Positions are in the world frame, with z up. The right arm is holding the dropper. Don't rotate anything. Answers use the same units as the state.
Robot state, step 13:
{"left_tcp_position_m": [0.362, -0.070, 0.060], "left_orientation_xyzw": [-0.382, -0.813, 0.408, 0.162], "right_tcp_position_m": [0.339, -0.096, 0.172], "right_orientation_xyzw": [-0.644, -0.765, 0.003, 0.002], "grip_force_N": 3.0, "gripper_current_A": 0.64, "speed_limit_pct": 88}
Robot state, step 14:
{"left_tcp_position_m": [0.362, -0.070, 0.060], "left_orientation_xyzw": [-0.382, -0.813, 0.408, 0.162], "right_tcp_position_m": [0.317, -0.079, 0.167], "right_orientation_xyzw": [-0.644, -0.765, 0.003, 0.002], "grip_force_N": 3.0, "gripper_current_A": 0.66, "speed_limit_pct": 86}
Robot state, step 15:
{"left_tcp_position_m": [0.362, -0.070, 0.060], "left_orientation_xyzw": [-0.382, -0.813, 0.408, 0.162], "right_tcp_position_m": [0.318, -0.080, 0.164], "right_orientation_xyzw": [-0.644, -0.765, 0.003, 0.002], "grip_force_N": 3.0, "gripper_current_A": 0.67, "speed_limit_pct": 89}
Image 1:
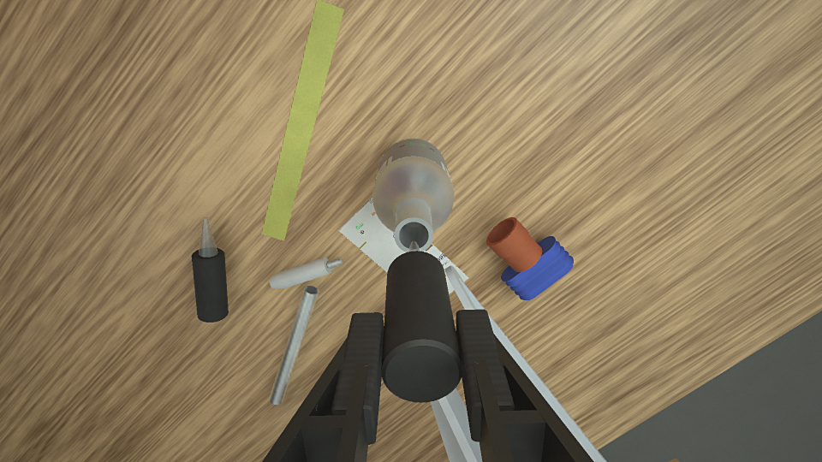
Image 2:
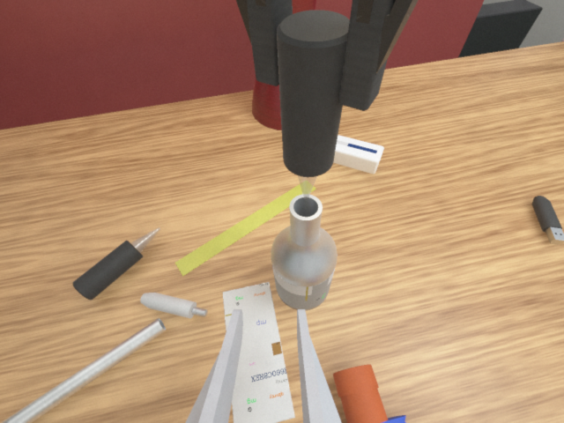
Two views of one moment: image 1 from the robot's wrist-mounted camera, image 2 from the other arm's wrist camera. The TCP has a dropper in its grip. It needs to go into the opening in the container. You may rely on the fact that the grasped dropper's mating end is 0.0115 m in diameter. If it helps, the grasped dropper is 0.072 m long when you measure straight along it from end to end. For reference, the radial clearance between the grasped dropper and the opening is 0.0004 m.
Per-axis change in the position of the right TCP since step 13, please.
[-0.021, 0.016, -0.008]

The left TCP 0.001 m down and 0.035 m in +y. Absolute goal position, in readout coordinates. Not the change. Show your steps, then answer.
Now at [0.362, -0.070, 0.060]
Move by [0.000, 0.035, -0.001]
x: 0.362 + 0.000 = 0.362
y: -0.070 + 0.035 = -0.035
z: 0.060 - 0.001 = 0.059
Answer: [0.362, -0.035, 0.059]
